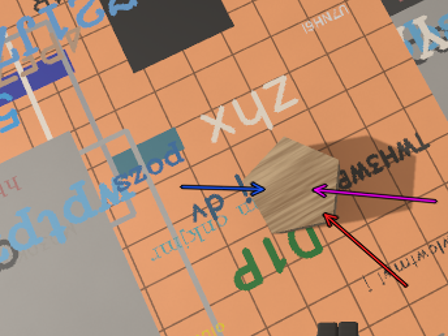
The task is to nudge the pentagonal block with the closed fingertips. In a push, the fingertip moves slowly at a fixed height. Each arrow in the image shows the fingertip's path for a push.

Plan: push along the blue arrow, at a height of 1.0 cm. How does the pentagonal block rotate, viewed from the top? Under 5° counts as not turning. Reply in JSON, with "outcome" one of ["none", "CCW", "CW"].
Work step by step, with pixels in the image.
The push goes from [182, 186] to [262, 189].
In the image, it goes mostly right.
The center of mass is at [297, 188].
The push's line passes through the center of mass.
Pushing right, through the center of mass, slides it with almost no turn.
Answer: {"outcome": "none"}
